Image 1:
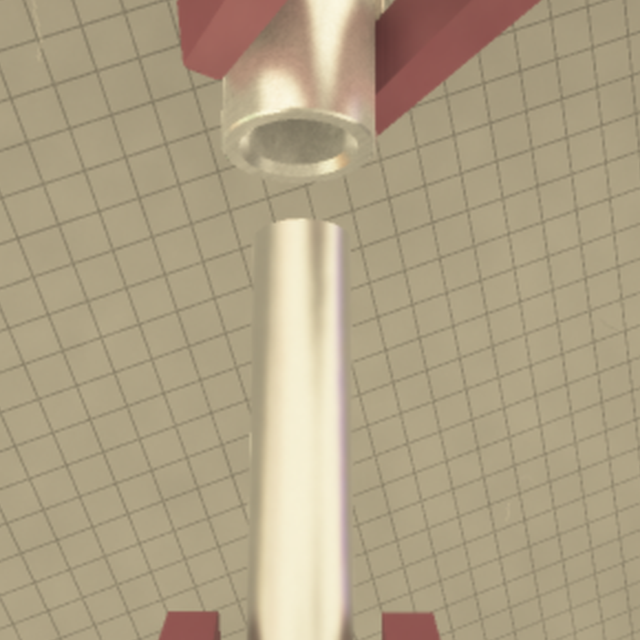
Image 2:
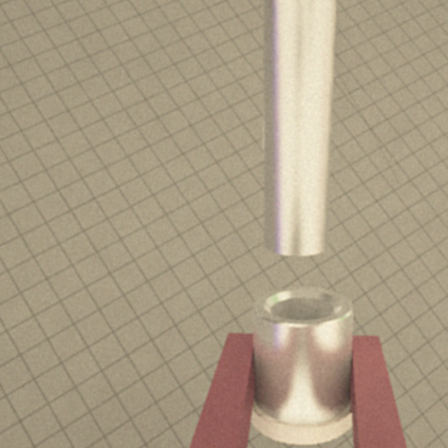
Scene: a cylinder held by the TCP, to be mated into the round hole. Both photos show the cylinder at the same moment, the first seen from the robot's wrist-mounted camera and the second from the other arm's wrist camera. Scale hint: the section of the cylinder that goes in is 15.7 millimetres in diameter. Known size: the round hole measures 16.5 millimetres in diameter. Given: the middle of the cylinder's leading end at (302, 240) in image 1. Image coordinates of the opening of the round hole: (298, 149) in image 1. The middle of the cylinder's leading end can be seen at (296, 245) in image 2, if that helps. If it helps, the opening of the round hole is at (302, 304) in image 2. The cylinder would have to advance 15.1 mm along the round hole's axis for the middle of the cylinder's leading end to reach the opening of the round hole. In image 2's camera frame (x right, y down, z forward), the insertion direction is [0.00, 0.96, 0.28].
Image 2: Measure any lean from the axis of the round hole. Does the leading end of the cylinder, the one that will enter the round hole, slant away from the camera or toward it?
away
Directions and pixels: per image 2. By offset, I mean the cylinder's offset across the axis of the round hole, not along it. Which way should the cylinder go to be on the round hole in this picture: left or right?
right
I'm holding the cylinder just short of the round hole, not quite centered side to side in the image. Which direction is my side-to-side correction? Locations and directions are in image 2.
Rightward.
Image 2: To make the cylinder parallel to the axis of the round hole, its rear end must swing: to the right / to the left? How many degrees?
Left, 1°
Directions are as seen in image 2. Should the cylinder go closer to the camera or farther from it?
Closer
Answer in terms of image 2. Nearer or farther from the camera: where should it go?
nearer
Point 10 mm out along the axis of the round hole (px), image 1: (297, 206)
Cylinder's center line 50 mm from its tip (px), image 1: (300, 550)
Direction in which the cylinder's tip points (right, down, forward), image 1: [0.01, -0.96, 0.26]
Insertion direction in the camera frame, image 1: [0.01, -0.97, 0.23]
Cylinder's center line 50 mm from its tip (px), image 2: (299, 27)
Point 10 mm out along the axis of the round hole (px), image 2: (302, 266)
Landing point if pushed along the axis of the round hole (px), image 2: (296, 302)
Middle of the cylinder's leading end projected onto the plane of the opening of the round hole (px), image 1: (303, 154)
